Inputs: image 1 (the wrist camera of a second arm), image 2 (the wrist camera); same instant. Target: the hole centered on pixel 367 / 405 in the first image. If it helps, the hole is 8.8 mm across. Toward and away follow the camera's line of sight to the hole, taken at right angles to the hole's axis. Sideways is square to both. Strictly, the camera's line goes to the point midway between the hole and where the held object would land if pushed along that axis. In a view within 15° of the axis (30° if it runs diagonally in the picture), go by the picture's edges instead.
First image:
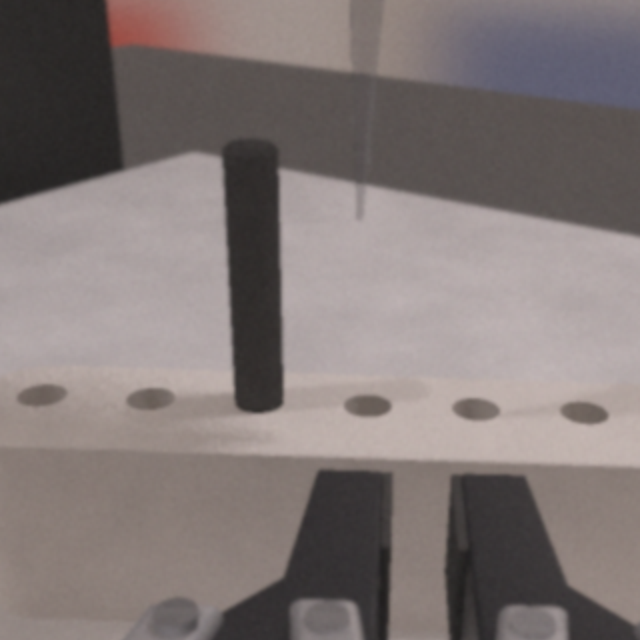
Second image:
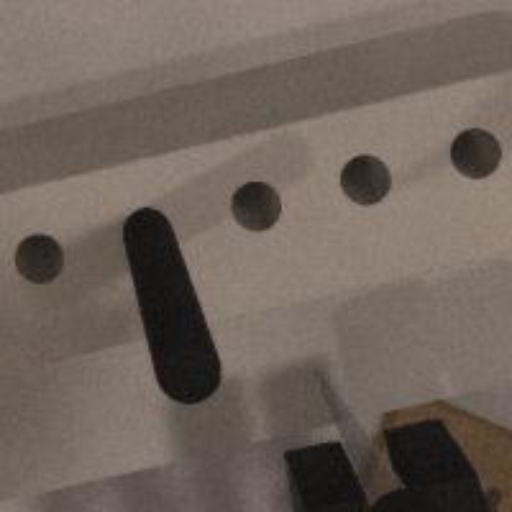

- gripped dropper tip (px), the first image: (359, 220)
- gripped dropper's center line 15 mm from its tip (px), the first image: (362, 118)
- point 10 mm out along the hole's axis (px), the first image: (369, 355)
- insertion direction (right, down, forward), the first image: [-0.03, 0.88, 0.48]
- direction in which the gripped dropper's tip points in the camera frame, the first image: [-0.04, 0.89, 0.45]
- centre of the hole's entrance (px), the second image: (256, 206)
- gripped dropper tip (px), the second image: (317, 370)
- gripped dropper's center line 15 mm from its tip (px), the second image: (350, 430)
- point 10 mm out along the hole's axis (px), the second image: (269, 229)
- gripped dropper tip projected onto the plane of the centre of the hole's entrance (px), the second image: (258, 257)
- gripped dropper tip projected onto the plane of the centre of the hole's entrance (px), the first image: (355, 428)
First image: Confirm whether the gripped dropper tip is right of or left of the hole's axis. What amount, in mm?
2.1 mm left
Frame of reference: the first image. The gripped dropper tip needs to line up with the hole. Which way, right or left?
right
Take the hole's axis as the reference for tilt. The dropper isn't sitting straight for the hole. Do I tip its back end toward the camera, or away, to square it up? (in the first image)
Toward
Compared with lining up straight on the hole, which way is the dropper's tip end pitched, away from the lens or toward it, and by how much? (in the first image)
Toward the lens, 2°
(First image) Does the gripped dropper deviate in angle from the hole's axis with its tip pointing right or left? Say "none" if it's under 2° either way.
none
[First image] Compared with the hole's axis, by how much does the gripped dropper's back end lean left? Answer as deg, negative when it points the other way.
-1
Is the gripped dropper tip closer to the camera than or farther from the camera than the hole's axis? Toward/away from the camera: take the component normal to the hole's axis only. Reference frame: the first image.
closer
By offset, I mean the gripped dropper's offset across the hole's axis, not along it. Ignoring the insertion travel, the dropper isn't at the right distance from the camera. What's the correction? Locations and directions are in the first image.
Move it farther from the camera.
